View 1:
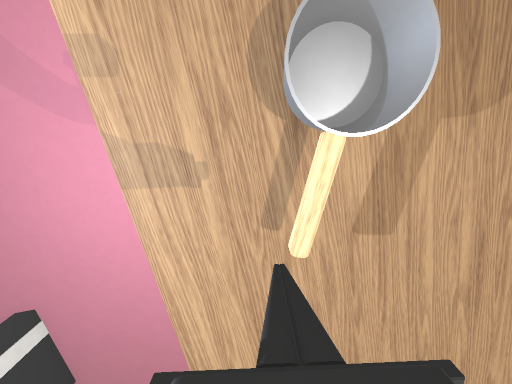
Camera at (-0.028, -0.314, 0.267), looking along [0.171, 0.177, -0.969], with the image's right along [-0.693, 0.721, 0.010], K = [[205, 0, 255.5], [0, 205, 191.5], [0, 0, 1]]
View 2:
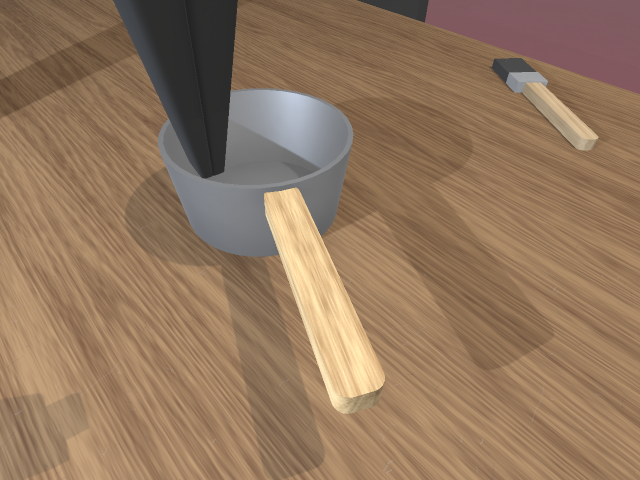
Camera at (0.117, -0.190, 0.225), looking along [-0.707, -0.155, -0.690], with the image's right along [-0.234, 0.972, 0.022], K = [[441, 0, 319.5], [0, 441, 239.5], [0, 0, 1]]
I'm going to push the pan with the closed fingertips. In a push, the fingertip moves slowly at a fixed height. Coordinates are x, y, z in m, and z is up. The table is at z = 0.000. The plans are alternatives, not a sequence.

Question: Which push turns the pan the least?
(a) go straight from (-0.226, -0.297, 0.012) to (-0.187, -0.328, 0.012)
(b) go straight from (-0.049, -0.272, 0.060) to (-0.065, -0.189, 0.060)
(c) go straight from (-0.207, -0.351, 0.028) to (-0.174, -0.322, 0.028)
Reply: (c)

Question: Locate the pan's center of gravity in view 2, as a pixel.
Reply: (263, 183)
